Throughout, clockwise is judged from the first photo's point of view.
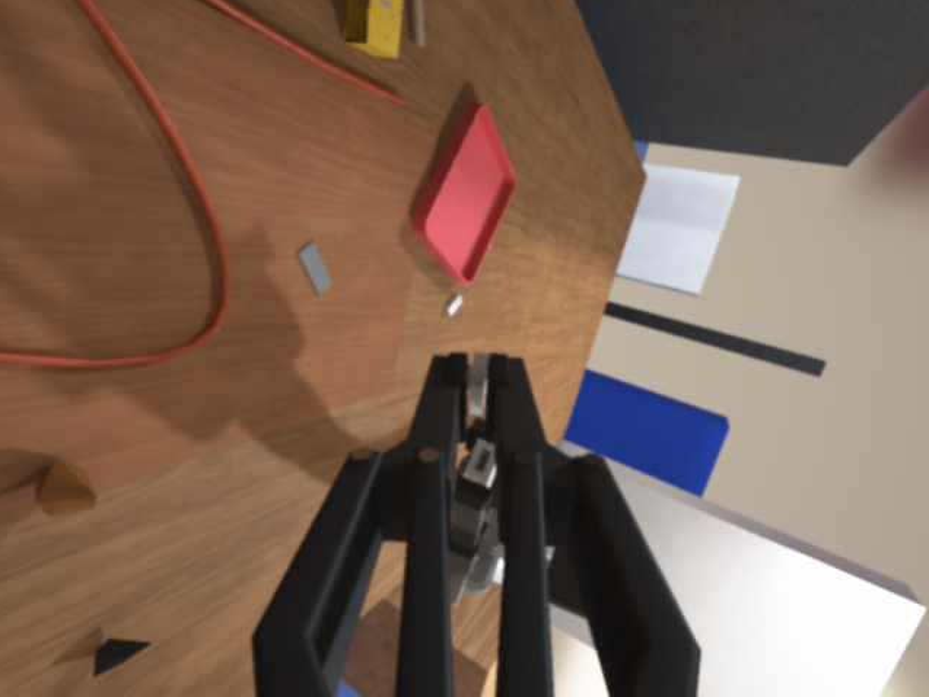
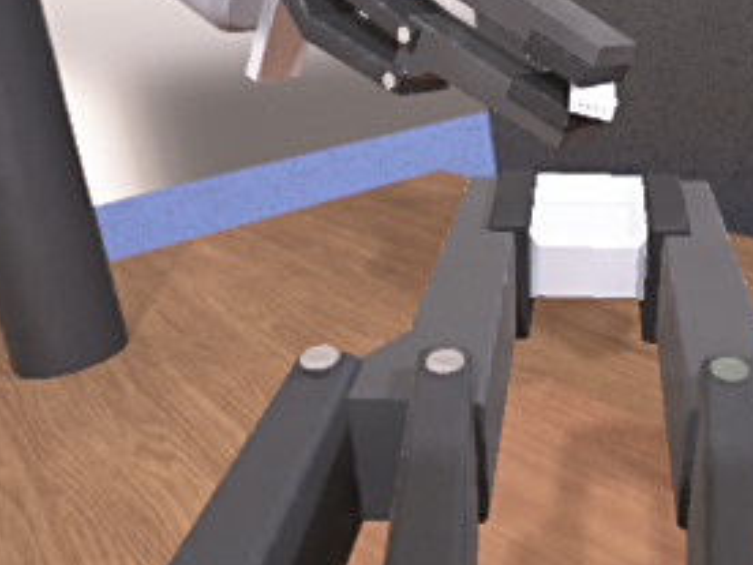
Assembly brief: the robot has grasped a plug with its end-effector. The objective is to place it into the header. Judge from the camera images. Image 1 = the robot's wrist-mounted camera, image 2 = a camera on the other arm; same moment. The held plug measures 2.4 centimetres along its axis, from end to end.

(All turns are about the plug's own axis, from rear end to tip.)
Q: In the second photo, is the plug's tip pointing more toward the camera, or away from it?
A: toward
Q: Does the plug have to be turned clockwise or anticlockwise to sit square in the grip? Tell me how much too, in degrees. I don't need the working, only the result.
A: 7° anticlockwise
